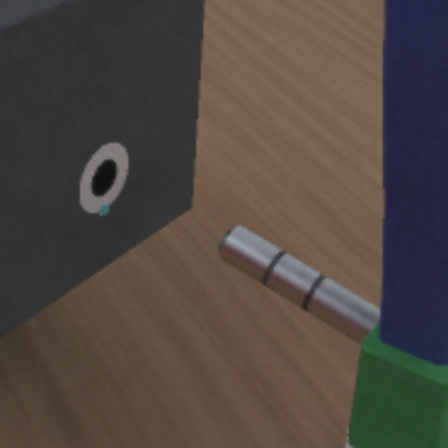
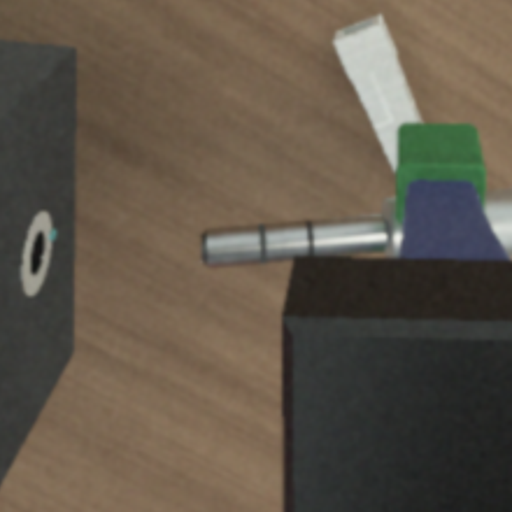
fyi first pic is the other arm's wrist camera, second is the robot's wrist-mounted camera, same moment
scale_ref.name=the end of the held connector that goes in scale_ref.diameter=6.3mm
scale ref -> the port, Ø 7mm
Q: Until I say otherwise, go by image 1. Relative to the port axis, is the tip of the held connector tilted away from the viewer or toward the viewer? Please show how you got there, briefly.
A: If it were straight, the held connector would be seen about 63° from end-on
It's seen about 75° from end-on
Its back end leans 75 - 63 = 12° away from the viewer, so its tip points toward the viewer
Answer: Toward
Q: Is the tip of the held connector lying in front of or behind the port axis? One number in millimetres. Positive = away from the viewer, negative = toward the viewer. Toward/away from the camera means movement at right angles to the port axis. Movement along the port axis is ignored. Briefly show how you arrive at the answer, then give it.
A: Image 1: tip at (225, 239), port at (104, 177)
Image 2: tip at (201, 249), port at (37, 253)
Let g be the gap along the axis, d the offset away from image 1's camera, and s the offset downward in image 1
s ≈ 1.1 mm
In image 1 it looks 22.3 mm out along the axis: 0.83 g + 0.55 d = 22.3
In image 2 it looks -2.8 mm across the axis (down is positive): -0.99 d + 0.16 s = -2.8
Solving: g = 24.9 mm, d = 3.0 mm
Answer: +3.0
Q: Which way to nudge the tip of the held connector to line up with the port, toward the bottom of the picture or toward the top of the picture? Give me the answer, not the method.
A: Up
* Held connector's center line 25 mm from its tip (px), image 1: (358, 319)
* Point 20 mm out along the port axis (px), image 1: (197, 219)
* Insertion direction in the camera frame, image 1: [-0.81, -0.29, 0.51]
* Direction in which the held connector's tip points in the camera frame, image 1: [-0.83, -0.45, 0.34]
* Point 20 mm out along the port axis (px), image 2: (166, 264)
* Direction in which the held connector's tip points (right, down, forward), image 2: [-0.98, 0.05, -0.21]
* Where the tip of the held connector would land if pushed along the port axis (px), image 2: (43, 235)
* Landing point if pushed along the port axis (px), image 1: (110, 187)
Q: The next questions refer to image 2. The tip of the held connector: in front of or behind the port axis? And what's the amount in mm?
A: Behind, 1.5 mm
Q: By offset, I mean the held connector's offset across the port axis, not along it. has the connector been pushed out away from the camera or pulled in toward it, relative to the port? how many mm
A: pushed out away from the camera, 1.5 mm
